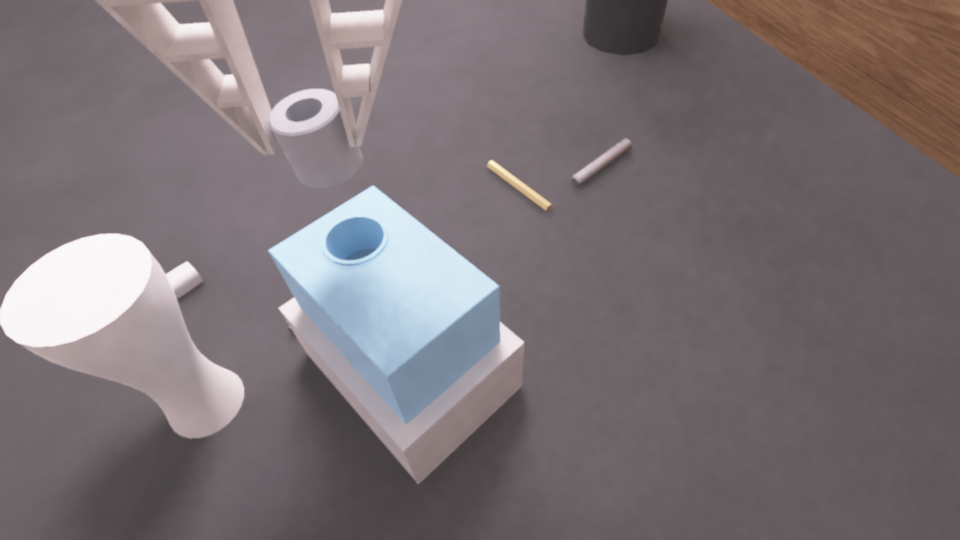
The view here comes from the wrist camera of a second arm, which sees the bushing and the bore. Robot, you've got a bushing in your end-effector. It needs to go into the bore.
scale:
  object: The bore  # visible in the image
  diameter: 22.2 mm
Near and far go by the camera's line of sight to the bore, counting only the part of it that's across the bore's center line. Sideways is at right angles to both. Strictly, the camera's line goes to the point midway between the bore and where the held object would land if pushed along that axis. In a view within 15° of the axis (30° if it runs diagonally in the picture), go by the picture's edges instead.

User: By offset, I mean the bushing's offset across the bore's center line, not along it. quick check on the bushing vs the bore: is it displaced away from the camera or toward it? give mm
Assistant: toward the camera, 5 mm

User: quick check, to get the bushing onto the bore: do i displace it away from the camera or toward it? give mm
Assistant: away from the camera, 5 mm

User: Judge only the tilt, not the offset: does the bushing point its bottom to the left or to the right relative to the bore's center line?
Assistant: right

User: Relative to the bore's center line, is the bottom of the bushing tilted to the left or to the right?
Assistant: right
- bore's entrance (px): (354, 237)
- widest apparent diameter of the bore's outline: 60 px
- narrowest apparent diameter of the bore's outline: 42 px
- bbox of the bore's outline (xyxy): [325, 216, 383, 260]
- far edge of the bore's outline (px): (348, 218)
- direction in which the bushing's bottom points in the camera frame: [0.13, 0.59, 0.79]
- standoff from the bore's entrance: 40 mm
